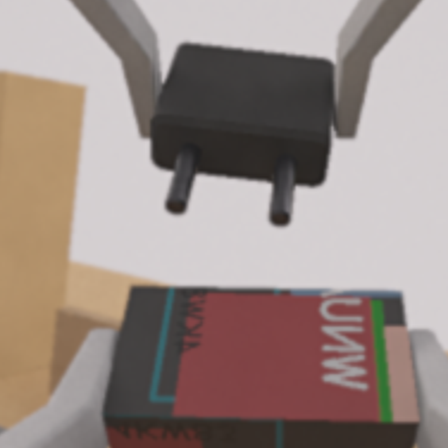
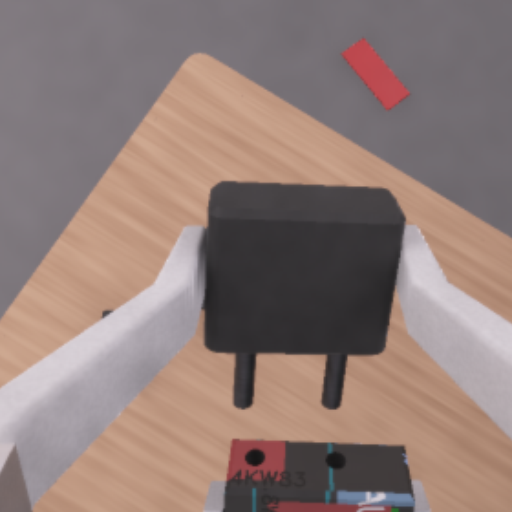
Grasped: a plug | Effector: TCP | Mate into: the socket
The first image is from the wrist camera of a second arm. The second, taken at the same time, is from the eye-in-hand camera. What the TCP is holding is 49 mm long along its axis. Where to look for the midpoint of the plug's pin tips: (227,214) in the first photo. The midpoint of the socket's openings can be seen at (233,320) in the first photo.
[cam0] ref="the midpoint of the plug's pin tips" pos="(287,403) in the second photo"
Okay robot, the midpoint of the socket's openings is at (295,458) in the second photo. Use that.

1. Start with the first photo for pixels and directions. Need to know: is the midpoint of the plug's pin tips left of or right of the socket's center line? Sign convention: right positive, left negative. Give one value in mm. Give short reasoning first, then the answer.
Tip at (227,214), socket at (233,320)
Gap along the axis ≈ 21.2 mm
Pushed straight in, it lands at (217,300)
Its miss has a component of 17.4 px left
Scale that way ≈ 6.16 px/mm
Offset = 17.4 / 6.16 = 2.8 mm
Answer: -2.8
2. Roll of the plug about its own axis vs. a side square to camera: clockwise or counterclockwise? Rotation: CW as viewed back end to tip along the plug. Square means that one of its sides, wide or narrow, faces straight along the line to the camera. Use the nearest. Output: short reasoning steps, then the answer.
Across its tip, its midline runs from (163,207) to (291,222)
Square to the camera, that would run from (164,202) to (290,226)
So it's rolled about 6° clockwise
Answer: Clockwise
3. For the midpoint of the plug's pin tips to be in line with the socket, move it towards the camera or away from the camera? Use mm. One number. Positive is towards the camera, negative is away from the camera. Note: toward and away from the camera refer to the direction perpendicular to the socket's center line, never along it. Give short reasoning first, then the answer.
The first photo: tip at (227,214), socket at (233,320)
The second photo: tip at (287,403), socket at (295,458)
Let g be the gap along the axis, d the offset away from the first photo's camera, and s the offset to the right in the first photo
s ≈ -2.8 mm
In the first photo it looks 18.9 mm out along the axis: 0.75 g - 0.66 d - 0.01 s = 18.9
In the second photo it looks 10.5 mm out along the axis: 0.66 g + 0.75 d + 0.1 s = 10.5
Solving: g = 21.3 mm, d = -4.4 mm
Answer: -4.4
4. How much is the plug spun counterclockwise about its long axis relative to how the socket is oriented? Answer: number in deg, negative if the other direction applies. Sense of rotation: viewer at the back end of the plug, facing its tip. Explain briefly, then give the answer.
Across its tip, its midline runs from (163,207) to (291,222)
Matched to the socket, that would run from (164,211) to (291,217)
So it's rolled about 5° counterclockwise
Answer: 5
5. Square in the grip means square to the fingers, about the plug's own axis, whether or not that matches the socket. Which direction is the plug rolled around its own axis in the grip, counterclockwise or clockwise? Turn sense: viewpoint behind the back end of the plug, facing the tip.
Counterclockwise
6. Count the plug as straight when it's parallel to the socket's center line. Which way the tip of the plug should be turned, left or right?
It should be turned to the right.
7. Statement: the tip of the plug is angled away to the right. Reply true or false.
false
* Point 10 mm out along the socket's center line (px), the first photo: (237,277)
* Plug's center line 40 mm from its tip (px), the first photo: (250,96)
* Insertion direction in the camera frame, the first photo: [-0.04, 0.67, -0.74]
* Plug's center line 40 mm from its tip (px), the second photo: (302,240)
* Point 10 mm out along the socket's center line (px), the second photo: (296,426)
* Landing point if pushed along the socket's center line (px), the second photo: (285,476)
